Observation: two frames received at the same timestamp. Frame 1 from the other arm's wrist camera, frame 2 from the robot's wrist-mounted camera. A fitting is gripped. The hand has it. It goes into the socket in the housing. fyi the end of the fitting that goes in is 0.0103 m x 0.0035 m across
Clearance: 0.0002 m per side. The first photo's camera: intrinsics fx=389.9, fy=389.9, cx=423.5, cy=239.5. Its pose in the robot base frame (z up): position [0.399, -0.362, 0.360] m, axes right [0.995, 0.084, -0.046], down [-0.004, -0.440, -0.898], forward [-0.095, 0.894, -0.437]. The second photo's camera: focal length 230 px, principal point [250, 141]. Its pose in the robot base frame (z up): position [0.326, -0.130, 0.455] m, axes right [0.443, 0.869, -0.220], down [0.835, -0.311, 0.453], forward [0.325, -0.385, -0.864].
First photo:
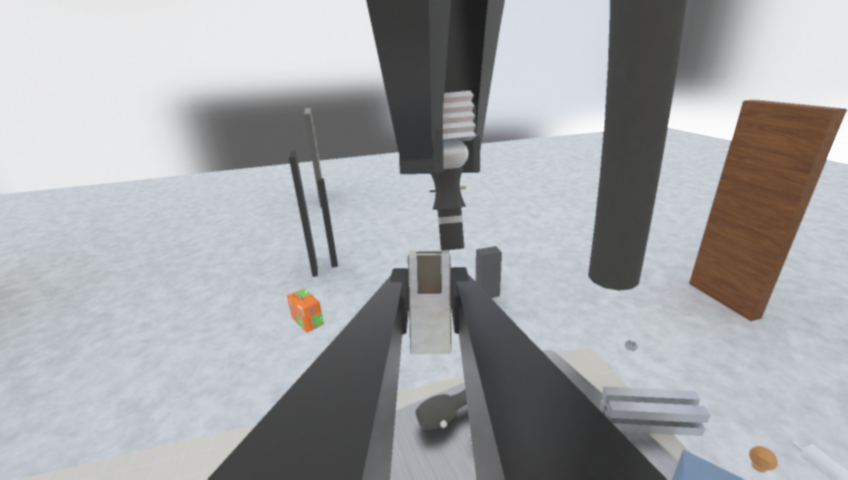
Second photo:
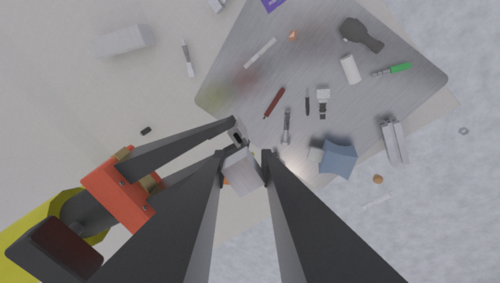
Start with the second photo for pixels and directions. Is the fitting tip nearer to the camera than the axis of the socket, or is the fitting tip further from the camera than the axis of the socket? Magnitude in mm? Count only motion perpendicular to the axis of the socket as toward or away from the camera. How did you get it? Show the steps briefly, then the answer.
The second photo: tip at [244, 147], socket at [237, 138]
The first photo: tip at [452, 249], socket at [429, 252]
Let g be the gap along the axis, d the offset away from the second photo's camera, and s the offset to the right in the second photo
s ≈ 6.0 mm
In the second photo it looks 7.9 mm out along the axis: 0.33 g + 0.94 d - 0.04 s = 7.9
In the first photo it looks 1.2 mm out along the axis: 0.98 g - 0.1 d + 0.16 s = 1.2
Solving: g = 1.1 mm, d = 8.3 mm
Final answer: further, 8.3 mm

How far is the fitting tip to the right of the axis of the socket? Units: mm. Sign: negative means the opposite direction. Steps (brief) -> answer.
Tip at [244, 147], socket at [237, 138]
Gap along the axis ≈ 1.1 mm
Pushed straight in, it lands at [244, 146]
Its miss has a component of 6.8 px to the right
Scale that way ≈ 1.13 px/mm
Offset = 6.8 / 1.13 = 6.0 mm
Final answer: 6.0

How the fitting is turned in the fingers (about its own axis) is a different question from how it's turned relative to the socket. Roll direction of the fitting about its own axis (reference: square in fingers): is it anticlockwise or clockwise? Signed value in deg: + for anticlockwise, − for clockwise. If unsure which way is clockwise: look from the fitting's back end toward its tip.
32

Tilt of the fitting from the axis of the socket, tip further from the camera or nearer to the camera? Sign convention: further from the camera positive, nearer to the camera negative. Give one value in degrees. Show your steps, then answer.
If it were straight, the fitting would be seen about 22° from end-on
It's seen about 18° from end-on
Its back end leans 22 - 18 = 4° nearer to the camera, so its tip points further from the camera
Final answer: 4

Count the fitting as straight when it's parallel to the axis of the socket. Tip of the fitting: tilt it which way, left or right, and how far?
2° to the left
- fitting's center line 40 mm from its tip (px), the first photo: [444, 154]
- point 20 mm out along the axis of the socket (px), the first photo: [428, 205]
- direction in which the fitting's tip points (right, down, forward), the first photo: [0.09, 0.98, 0.16]
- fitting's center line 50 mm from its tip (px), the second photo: [243, 170]
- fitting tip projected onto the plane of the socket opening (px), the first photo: [452, 251]
